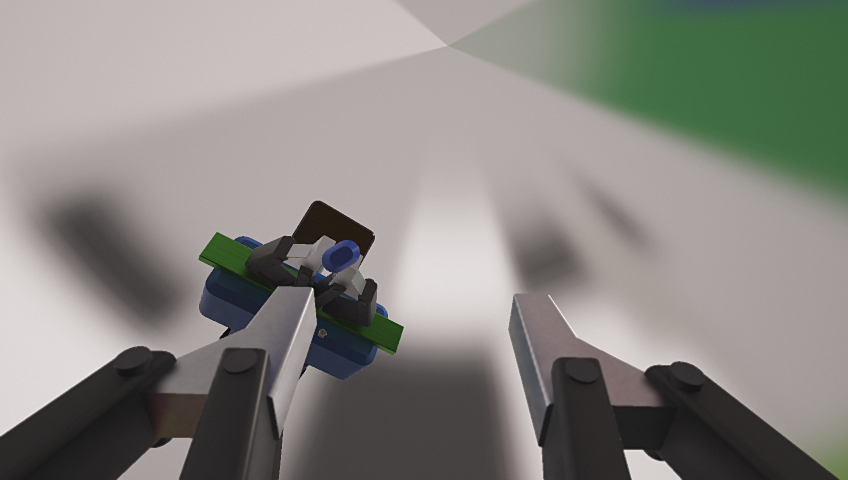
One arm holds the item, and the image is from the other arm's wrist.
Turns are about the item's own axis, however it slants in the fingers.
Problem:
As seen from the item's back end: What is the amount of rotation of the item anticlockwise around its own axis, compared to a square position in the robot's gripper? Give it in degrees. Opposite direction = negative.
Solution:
31.1
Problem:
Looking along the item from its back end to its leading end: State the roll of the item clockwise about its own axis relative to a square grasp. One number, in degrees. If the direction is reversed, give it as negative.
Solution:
-31.1
